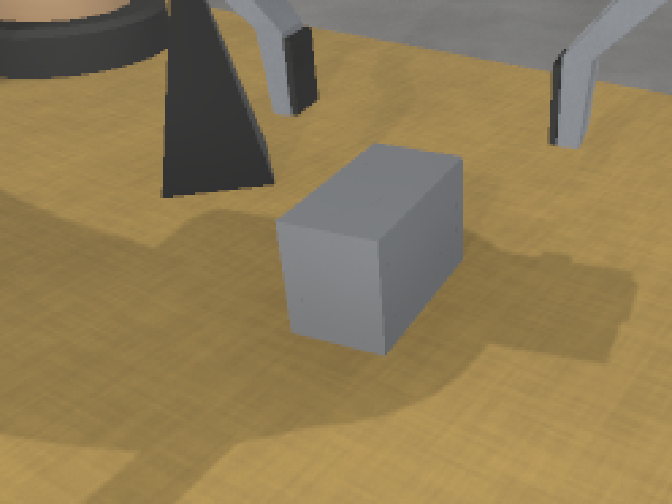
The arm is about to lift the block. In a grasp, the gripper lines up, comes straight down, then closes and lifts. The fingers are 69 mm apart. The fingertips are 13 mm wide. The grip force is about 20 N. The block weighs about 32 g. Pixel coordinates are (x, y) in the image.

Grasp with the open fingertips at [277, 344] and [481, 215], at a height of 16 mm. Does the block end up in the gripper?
No
